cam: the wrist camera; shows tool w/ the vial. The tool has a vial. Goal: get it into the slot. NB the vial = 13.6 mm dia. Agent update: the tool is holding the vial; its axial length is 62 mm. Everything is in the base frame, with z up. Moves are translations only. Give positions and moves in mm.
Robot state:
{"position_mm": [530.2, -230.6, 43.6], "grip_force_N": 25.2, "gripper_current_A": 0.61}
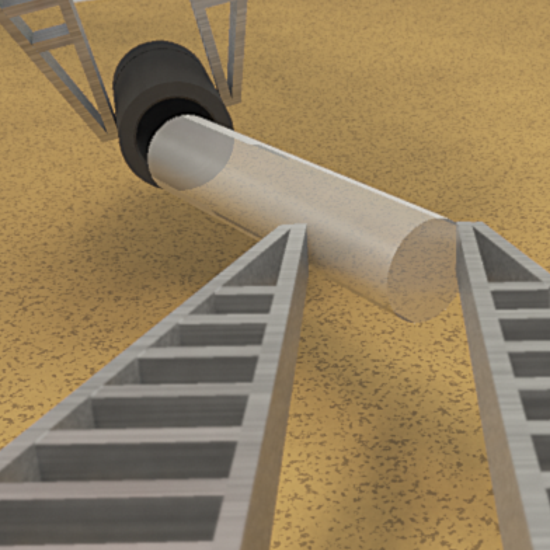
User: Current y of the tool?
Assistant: -230.6
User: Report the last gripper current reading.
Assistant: 0.61 A
